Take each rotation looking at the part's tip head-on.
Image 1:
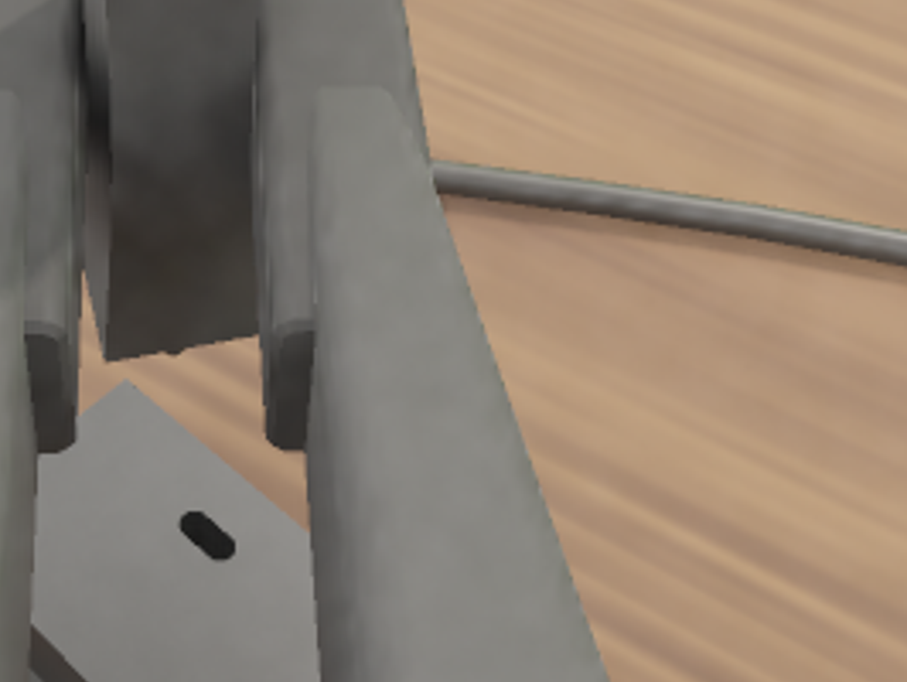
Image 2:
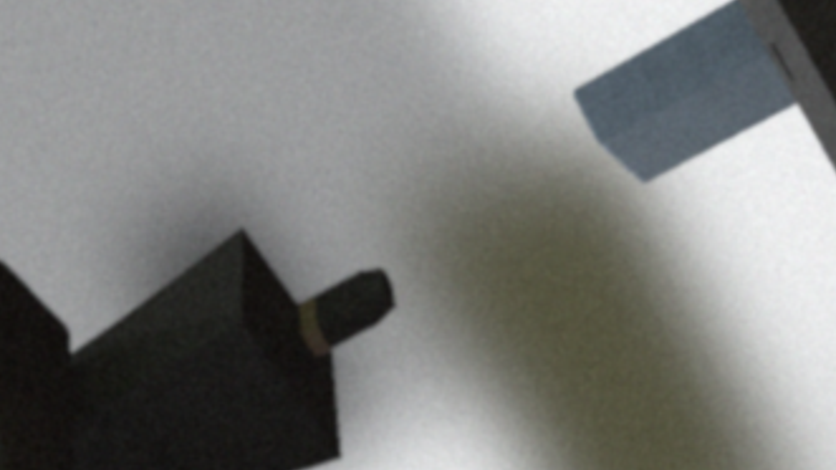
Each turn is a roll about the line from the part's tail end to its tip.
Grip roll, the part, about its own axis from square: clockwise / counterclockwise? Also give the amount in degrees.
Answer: clockwise, 12°

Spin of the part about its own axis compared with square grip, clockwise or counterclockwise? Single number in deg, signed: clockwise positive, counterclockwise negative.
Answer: +12

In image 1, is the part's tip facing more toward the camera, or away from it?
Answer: away
